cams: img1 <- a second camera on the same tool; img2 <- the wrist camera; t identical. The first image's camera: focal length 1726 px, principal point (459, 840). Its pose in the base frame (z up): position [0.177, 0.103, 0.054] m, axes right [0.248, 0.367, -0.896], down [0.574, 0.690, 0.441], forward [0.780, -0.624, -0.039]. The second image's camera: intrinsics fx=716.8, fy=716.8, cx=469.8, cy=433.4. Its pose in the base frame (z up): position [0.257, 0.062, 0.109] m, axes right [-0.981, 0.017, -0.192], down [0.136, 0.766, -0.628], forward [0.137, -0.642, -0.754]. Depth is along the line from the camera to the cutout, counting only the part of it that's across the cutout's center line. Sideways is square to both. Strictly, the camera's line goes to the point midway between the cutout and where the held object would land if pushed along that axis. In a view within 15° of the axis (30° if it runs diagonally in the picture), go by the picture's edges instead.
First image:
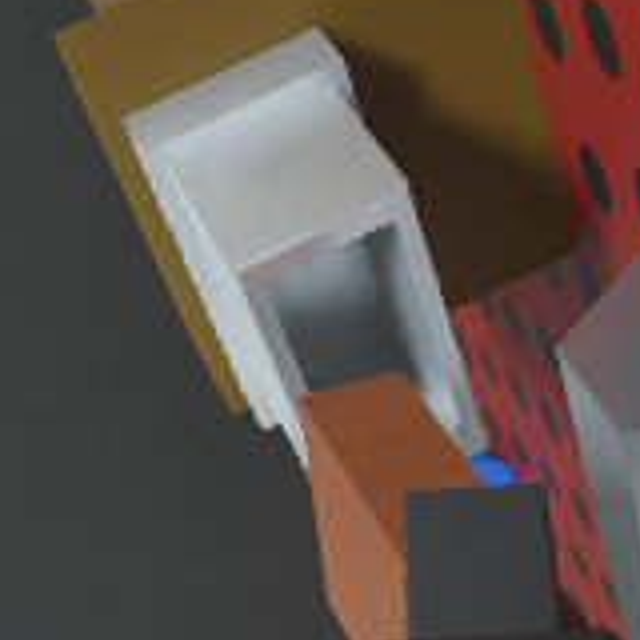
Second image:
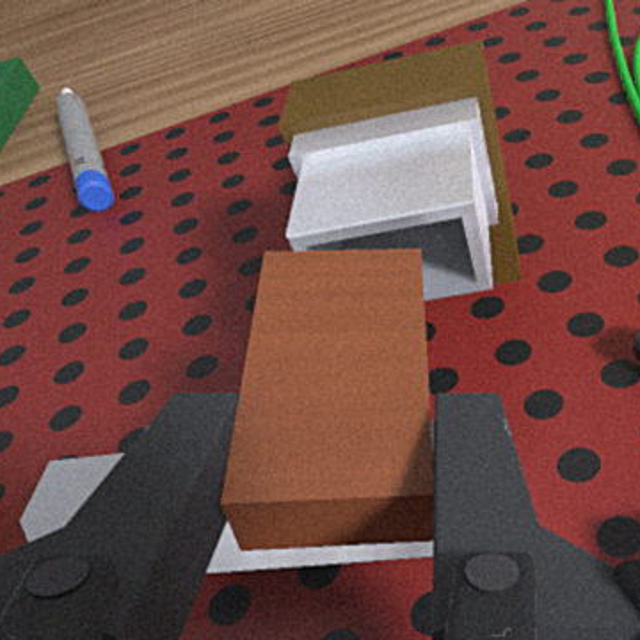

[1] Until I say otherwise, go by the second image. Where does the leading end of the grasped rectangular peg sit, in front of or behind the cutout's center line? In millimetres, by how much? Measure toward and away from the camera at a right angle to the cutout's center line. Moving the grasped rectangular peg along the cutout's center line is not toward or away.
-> 4 mm in front
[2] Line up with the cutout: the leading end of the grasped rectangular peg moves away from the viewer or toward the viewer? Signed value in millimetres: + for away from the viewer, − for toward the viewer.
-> 4
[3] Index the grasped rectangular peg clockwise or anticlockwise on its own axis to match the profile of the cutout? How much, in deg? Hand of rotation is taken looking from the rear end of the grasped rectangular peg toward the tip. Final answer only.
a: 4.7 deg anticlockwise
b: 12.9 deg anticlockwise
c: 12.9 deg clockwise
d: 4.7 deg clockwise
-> b
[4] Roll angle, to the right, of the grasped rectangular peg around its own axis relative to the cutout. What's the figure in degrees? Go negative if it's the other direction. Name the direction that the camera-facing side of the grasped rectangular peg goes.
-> 12.9
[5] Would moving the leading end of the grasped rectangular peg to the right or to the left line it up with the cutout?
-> right
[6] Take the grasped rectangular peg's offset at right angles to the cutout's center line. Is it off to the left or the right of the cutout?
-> left
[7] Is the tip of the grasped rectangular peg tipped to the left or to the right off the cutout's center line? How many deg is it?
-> 2.8 deg left
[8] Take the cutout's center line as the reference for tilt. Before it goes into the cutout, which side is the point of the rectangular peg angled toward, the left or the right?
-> It's angled toward the left.
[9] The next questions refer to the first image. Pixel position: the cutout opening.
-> (371, 367)
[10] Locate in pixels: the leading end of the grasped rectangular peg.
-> (363, 491)
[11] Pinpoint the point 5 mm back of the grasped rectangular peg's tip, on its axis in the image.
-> (380, 517)
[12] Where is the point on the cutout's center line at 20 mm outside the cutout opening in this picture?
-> (441, 474)
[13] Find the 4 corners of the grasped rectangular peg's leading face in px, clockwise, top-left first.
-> (298, 397), (401, 370), (421, 575), (328, 602)
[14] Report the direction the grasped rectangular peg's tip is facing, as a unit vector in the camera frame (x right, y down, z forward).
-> [-0.37, -0.65, 0.67]
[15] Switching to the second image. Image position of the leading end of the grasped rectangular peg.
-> (346, 277)
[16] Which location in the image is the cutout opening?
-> (393, 264)
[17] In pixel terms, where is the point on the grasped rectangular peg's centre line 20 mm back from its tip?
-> (342, 363)
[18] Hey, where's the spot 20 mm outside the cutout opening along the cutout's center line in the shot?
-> (388, 340)
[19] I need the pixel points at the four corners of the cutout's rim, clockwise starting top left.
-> (304, 246), (461, 216), (477, 281), (331, 307)
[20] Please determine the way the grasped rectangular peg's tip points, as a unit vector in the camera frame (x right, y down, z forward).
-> [-0.08, -0.77, 0.64]
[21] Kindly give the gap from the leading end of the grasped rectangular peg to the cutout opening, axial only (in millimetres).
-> 10
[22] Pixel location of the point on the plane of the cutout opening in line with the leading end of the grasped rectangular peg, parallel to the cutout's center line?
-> (351, 239)
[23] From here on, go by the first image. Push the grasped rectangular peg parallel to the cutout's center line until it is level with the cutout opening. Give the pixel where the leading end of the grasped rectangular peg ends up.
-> (330, 436)
